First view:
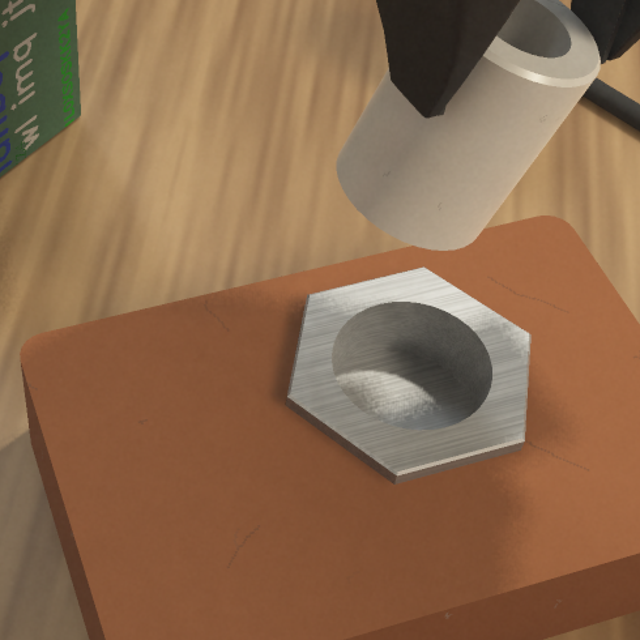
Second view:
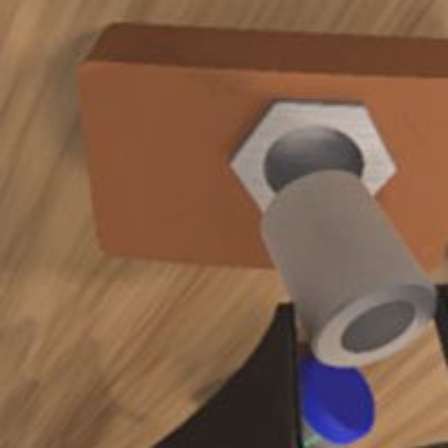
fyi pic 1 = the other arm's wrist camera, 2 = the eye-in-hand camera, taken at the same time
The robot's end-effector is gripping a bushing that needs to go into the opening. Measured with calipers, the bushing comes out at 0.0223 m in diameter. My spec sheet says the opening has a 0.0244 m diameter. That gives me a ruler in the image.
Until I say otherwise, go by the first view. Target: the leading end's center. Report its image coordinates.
(410,190)

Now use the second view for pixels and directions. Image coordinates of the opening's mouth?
(314,168)

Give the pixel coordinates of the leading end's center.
(316,215)

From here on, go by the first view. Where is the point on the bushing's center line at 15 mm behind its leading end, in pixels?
(464,109)

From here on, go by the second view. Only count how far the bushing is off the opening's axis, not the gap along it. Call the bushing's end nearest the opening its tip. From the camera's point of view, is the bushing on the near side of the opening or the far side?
The near side.

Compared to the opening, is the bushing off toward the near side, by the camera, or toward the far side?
Toward the near side, 9.4 mm.

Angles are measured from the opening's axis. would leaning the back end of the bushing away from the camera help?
no

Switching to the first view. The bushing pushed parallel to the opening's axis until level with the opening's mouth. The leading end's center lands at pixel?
(378,319)

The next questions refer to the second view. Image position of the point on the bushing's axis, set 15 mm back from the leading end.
(345,269)

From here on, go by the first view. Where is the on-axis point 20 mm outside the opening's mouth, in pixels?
(436,278)

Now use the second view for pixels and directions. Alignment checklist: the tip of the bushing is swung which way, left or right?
left

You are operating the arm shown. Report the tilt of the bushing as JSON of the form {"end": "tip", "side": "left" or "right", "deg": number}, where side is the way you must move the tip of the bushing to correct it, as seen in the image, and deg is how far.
{"end": "tip", "side": "right", "deg": 18}

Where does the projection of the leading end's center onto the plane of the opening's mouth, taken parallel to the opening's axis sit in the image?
(311,135)

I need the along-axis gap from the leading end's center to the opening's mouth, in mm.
28.7

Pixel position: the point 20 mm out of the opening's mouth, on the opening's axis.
(317,222)

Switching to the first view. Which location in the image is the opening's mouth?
(411,363)
